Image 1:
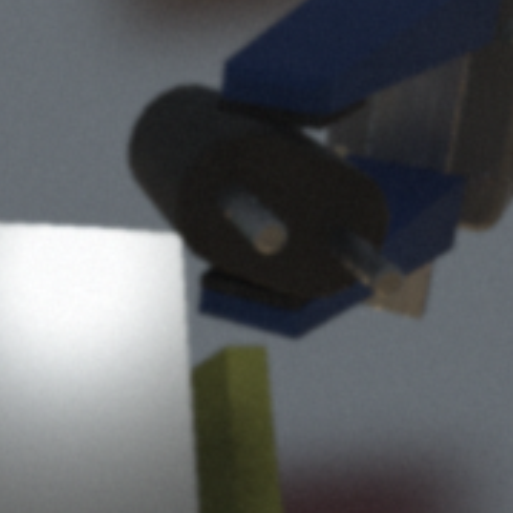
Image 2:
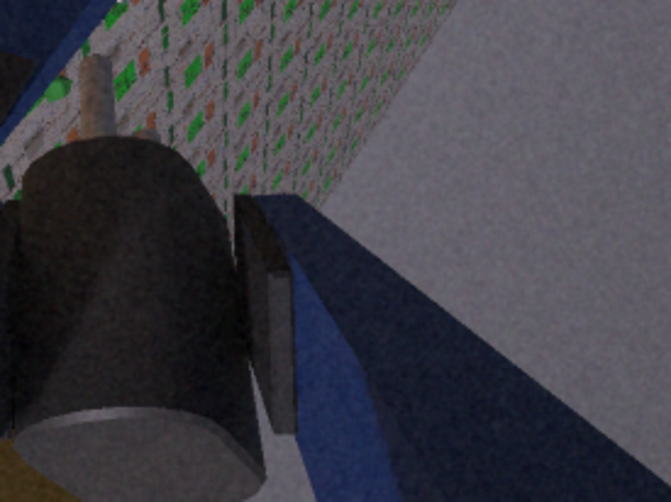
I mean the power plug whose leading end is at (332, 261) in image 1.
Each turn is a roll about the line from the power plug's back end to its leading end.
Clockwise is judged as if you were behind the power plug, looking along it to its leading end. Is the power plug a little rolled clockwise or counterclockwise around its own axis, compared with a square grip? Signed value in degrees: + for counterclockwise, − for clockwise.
20.8
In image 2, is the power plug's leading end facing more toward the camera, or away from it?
Away
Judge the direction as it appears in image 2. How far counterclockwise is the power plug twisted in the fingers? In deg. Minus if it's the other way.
20.8
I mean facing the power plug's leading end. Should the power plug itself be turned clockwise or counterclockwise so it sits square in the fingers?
Counterclockwise
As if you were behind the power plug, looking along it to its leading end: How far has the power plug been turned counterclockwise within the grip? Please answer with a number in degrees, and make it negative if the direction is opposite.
20.8
